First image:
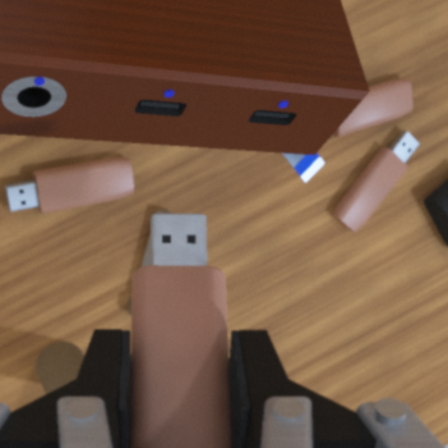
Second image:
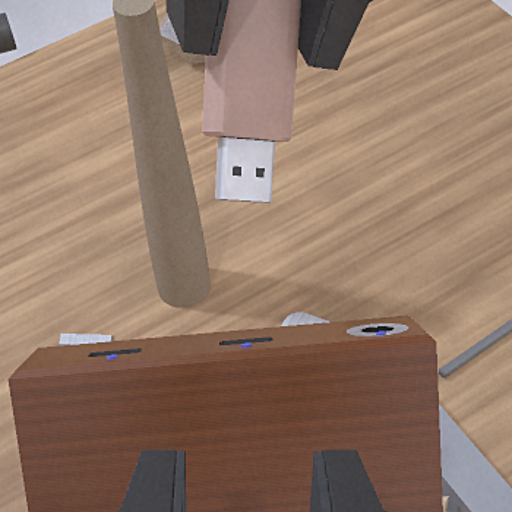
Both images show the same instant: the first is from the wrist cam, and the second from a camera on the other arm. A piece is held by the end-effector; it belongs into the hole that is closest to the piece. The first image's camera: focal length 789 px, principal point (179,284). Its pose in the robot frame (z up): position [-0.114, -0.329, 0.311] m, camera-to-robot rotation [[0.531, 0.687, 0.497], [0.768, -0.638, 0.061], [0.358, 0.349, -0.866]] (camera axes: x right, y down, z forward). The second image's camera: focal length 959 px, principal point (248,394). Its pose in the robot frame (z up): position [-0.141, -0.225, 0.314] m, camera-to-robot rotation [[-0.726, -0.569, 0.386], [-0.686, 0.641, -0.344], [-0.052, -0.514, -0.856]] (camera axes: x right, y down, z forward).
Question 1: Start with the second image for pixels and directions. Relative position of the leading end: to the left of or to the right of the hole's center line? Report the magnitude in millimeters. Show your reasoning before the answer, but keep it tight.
Leading end at (242,201), hole at (246,341)
Gap along the axis ≈ 27.9 mm
Pushed straight in, it lands at (255,342)
Its miss has a component of 8.9 px to the right
Scale that way ≈ 4.95 px/mm
Offset = 8.9 / 4.95 = 1.8 mm
Answer: 1.8 mm right
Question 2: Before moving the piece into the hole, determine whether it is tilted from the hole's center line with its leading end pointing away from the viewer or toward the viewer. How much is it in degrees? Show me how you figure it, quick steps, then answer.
If it were straight, the piece would be seen about 87° from end-on
It's seen about 89° from end-on
Its back end leans 89 - 87 = 2° away from the viewer, so its leading end points toward the viewer
Answer: 2° toward
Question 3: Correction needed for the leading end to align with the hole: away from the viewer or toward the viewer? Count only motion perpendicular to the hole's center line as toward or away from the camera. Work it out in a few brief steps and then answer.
The second image: leading end at (242,201), hole at (246,341)
The first image: leading end at (178,218), hole at (160,108)
Let g be the gap along the axis, d the offset away from the second image's camera, and s the offset to the right in the second image
s ≈ 1.8 mm
In the second image it looks 27.0 mm out along the axis: 0.98 g + 0.19 d = 27.0
In the first image it looks -0.6 mm across the axis (right is positive): -0.43 d - 0.9 s = -0.6
Solving: g = 28.0 mm, d = -2.4 mm
Answer: Away
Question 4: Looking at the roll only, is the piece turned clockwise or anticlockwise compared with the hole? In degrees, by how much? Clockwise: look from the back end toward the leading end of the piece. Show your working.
Across its leading end, its midline runs from (216,199) to (268,203)
Matched to the hole, that would run from (215,199) to (270,203)
So it's rolled about 18° anticlockwise
Answer: 18° anticlockwise
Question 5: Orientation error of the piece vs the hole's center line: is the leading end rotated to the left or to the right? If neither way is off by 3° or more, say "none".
Left
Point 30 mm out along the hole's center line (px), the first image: (184,234)
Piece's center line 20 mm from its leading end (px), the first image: (179,315)
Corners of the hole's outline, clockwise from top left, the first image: (139,99), (188,103), (180,116), (133,112)
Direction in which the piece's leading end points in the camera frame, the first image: [-0.01, -0.91, 0.41]
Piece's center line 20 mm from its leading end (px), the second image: (249,93)
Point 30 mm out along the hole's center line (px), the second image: (232,190)
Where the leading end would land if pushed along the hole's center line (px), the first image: (156,100)
